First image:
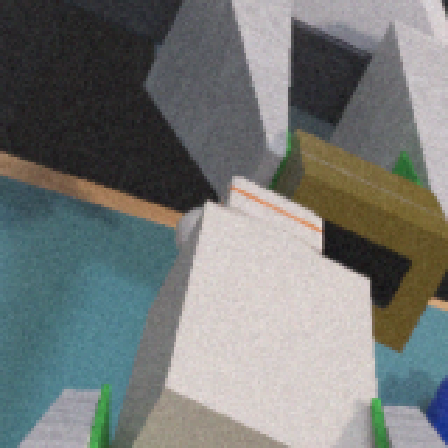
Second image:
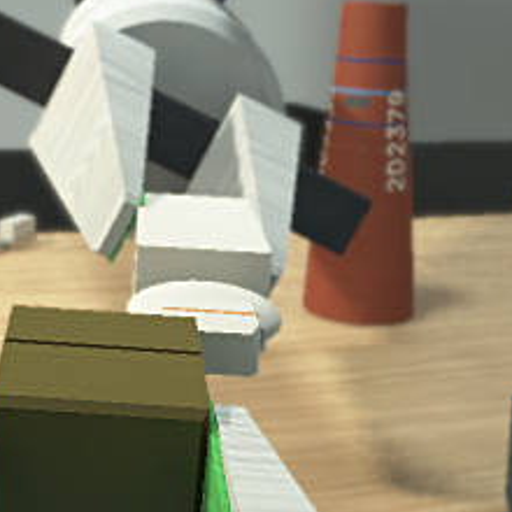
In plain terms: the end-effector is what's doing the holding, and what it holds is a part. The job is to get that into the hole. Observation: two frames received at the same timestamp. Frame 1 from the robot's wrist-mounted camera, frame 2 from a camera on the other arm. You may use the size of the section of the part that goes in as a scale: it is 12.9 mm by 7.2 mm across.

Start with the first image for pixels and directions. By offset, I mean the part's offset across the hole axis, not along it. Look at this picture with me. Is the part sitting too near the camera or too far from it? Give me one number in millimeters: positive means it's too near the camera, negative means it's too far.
+10.3 mm

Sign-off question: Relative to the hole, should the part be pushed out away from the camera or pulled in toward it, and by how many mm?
Out away from the camera, 10.3 mm

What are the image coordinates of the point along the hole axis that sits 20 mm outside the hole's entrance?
(369, 324)

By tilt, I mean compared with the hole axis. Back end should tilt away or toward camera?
toward

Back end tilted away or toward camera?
away

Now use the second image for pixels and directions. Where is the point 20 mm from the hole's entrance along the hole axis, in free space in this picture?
(102, 309)

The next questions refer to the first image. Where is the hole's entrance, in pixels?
(353, 264)

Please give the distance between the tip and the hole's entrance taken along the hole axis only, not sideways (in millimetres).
3.2 mm

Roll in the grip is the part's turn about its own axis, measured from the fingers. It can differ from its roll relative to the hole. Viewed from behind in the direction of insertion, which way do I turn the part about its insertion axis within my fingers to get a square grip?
Anticlockwise

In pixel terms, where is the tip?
(266, 212)

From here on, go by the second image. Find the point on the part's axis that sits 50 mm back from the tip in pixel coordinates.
(193, 254)

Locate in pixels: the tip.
(211, 353)

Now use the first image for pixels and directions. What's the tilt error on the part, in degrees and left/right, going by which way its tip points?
5° right

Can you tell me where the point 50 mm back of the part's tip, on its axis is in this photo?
(243, 424)

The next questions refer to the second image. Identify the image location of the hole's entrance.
(99, 374)

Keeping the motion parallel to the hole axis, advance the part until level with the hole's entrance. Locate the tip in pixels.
(213, 364)

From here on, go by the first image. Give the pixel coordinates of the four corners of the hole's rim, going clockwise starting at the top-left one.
(320, 217), (414, 260), (386, 311), (293, 268)

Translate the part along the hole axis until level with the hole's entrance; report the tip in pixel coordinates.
(265, 204)

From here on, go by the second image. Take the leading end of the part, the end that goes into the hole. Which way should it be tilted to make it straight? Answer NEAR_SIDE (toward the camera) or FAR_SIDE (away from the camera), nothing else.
FAR_SIDE

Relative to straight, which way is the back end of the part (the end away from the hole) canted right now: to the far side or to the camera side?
Far side
